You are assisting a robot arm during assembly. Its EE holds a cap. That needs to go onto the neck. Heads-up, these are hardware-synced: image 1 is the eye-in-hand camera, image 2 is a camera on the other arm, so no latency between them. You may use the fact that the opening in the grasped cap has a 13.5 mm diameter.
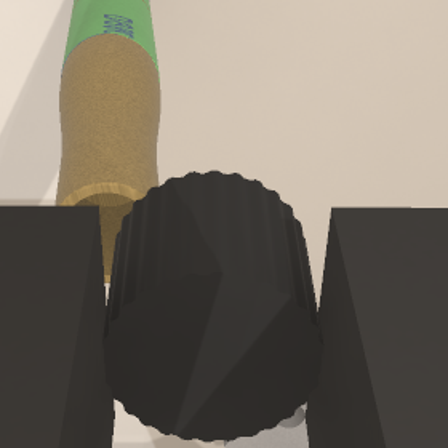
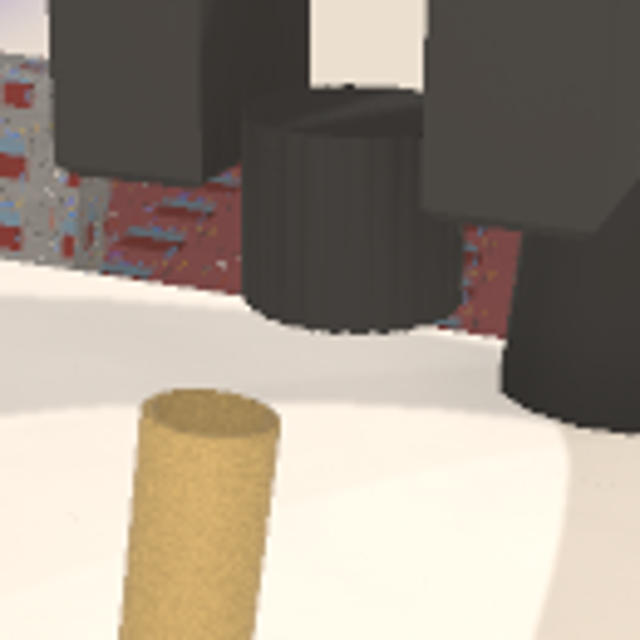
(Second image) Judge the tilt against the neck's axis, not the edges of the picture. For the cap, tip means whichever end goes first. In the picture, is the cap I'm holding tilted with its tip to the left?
No

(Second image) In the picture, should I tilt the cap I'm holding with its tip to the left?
Yes

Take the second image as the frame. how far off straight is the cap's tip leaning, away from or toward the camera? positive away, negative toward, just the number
+4°

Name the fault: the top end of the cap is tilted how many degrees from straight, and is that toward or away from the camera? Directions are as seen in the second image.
4 degrees toward the camera

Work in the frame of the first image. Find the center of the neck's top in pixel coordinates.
(107, 235)

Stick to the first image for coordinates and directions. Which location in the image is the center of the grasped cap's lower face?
(210, 256)

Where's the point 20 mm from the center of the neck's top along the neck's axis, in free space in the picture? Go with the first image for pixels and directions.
(106, 339)

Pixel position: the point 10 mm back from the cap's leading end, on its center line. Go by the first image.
(211, 322)

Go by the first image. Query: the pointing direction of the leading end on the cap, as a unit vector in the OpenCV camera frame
[0.00, -0.66, 0.75]

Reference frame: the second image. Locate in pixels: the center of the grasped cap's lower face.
(352, 294)

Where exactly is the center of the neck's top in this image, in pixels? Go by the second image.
(211, 412)

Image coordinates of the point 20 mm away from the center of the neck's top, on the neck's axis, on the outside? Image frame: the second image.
(236, 179)

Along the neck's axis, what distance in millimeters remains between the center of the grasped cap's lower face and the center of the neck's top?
12 mm

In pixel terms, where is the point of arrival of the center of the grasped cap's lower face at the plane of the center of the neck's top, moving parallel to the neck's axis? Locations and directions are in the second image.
(334, 429)

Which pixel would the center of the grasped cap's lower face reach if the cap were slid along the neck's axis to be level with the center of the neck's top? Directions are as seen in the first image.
(200, 203)

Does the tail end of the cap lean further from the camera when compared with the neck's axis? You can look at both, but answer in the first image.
Yes

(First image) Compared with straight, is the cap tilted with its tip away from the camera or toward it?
It's tilted with its tip toward the camera.
